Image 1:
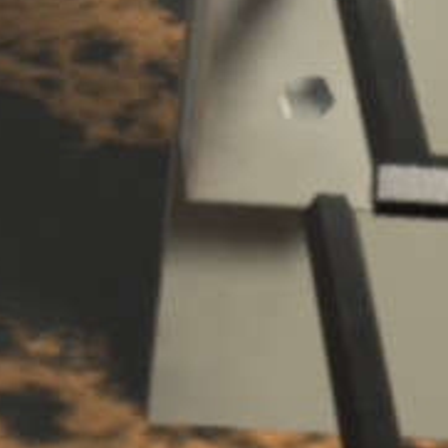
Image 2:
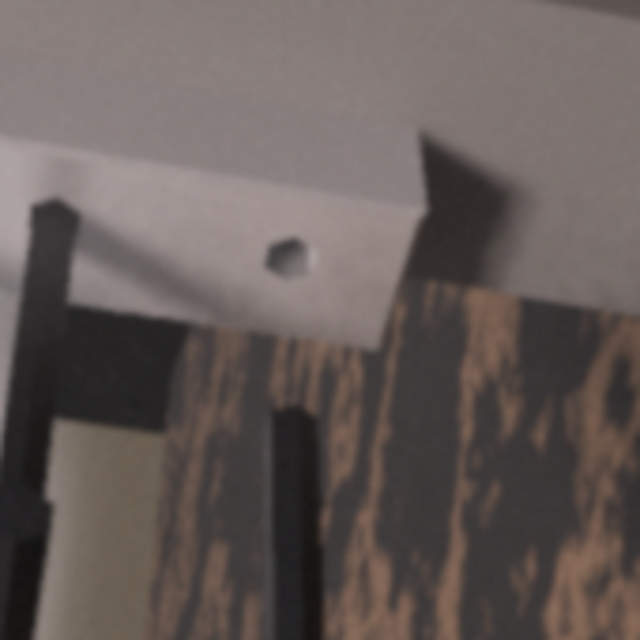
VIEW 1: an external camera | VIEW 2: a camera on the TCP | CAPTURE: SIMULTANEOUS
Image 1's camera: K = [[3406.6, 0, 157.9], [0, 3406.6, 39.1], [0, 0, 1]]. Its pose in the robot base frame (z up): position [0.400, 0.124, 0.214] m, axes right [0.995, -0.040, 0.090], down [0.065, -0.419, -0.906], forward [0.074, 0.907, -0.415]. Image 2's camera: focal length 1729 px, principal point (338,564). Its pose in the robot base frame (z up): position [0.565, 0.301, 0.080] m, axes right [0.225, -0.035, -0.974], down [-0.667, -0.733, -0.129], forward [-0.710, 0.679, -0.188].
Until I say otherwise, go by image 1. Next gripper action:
It's lined up and straight, so slide it straight in.
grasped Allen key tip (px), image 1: (328,213)
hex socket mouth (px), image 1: (307,99)
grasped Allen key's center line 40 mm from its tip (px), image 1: (365,413)
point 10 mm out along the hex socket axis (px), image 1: (314,139)
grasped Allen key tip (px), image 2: (291,421)
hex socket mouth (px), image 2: (289,259)
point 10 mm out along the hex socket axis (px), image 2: (291,314)
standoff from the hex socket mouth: 27.7 mm
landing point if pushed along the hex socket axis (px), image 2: (287,259)
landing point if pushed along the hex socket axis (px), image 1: (307,97)
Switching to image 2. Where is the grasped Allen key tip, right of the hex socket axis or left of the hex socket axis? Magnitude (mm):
left, 0.2 mm
